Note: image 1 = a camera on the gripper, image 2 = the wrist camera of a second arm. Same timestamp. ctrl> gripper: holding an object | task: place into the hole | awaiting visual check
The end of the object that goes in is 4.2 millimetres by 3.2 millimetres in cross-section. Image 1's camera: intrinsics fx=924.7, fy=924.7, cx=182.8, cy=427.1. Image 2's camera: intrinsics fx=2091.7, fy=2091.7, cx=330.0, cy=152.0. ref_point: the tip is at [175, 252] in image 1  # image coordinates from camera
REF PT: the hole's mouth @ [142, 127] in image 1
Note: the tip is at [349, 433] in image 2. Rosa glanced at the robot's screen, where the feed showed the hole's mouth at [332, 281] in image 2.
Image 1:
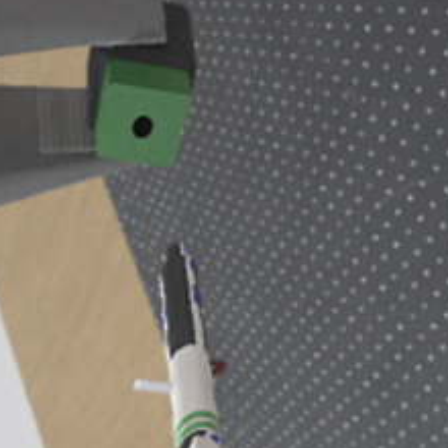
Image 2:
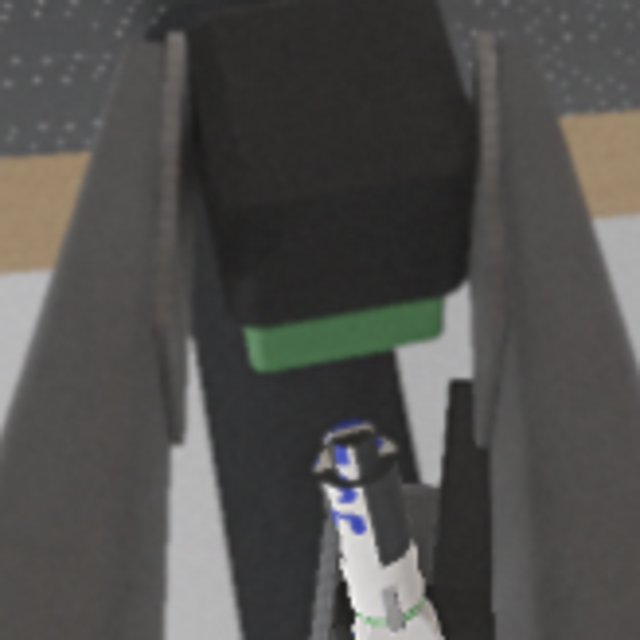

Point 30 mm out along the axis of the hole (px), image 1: [151, 265]
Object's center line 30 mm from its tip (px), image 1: [194, 414]
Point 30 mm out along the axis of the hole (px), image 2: [336, 478]
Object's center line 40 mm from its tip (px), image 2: [395, 624]
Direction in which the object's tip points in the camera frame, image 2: [-0.12, -0.58, -0.81]
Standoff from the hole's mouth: 29 mm
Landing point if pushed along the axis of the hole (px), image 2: [347, 242]
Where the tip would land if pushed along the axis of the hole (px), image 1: [164, 120]
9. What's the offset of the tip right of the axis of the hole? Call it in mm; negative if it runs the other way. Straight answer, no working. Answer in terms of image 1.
3
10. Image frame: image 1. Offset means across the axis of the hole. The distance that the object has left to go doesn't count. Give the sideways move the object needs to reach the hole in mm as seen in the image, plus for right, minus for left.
-3 mm
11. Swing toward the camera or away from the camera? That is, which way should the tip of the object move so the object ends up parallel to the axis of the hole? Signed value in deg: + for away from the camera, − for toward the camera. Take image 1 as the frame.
-6.2
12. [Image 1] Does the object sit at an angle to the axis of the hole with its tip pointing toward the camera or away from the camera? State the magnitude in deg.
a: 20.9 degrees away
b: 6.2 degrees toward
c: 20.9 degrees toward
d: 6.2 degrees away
d
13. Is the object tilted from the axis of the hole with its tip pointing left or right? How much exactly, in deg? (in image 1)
Left, 1.1 degrees
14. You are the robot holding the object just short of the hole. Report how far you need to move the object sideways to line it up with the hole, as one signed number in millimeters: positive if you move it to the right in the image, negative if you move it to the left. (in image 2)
-1 mm
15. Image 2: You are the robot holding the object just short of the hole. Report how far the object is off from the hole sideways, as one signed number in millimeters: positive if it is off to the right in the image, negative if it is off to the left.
+1 mm
